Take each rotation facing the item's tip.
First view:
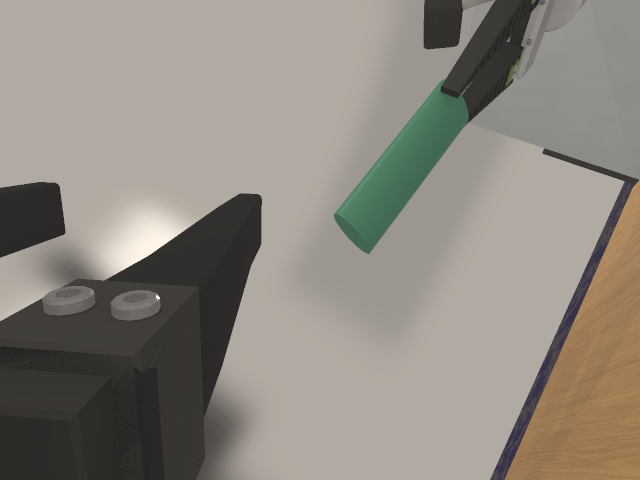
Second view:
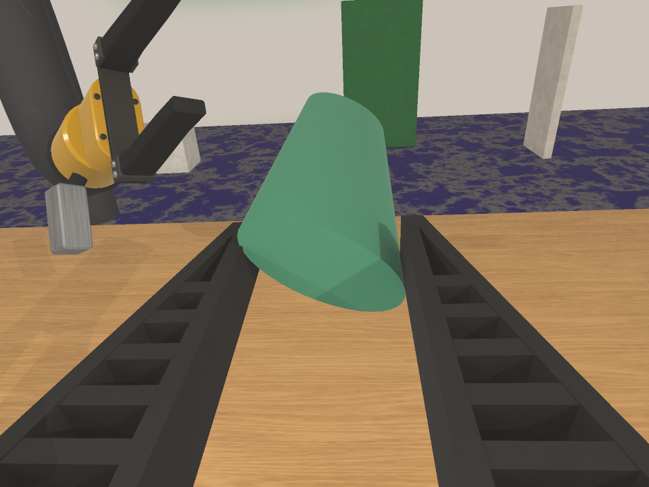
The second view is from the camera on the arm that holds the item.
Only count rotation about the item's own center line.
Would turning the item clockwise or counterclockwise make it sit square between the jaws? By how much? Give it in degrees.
clockwise, 29 degrees

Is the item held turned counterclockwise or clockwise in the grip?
counterclockwise
